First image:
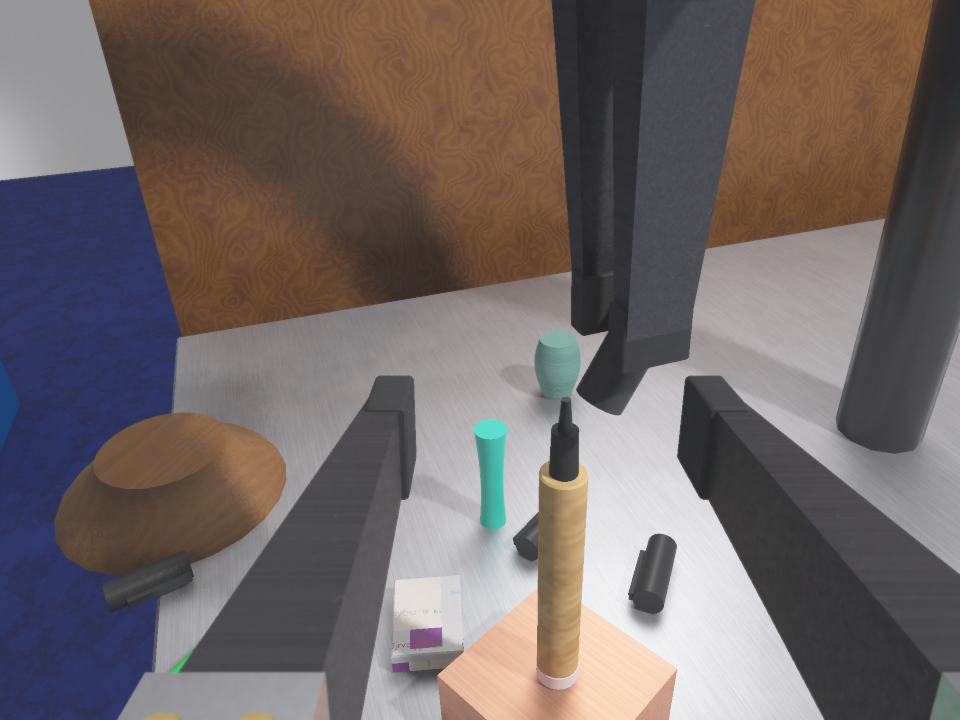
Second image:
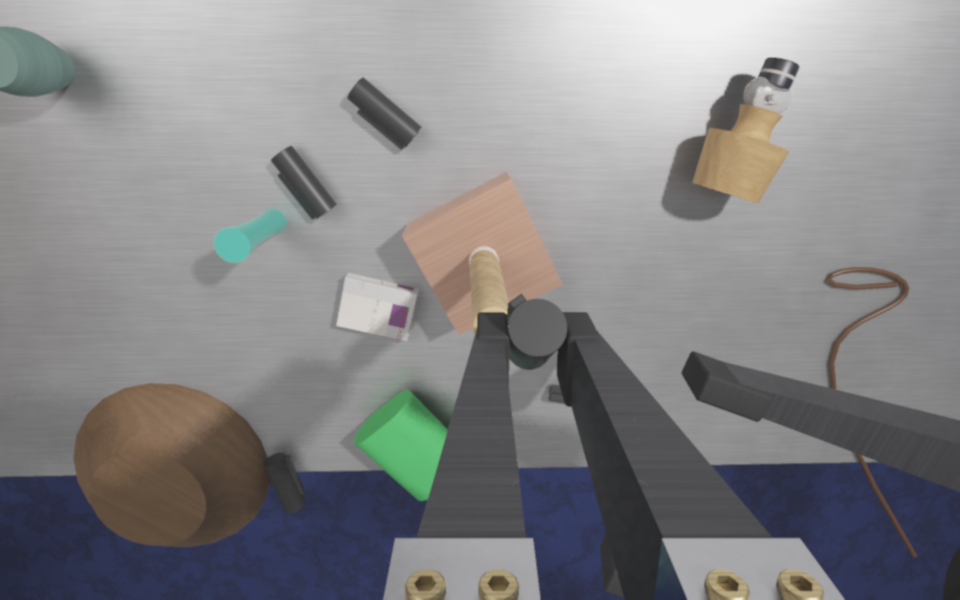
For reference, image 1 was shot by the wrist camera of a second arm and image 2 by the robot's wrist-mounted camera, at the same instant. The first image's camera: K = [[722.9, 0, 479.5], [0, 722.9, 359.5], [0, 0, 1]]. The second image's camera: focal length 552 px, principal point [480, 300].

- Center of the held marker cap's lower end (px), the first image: [598, 401]
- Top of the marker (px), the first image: [566, 399]
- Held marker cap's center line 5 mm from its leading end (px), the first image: [607, 386]
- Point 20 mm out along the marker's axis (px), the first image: [568, 338]
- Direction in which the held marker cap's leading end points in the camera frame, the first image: [-0.44, 0.86, 0.26]
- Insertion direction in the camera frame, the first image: [0.03, 0.86, 0.51]
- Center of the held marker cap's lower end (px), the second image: [528, 347]
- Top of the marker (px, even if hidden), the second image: [498, 358]
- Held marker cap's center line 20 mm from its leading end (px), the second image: [532, 338]
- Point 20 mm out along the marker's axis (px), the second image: [502, 387]
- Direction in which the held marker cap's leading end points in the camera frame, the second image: [0.03, 0.21, 0.98]
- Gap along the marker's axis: 3.7 mm
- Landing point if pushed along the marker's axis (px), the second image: [527, 342]
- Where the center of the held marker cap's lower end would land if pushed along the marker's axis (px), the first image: [597, 412]
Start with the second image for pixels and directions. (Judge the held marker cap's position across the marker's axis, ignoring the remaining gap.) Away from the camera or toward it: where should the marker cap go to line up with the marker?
Away from it
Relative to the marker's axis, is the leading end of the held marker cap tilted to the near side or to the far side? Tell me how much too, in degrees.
Far side, 31°
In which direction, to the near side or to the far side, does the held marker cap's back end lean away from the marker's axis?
Near side
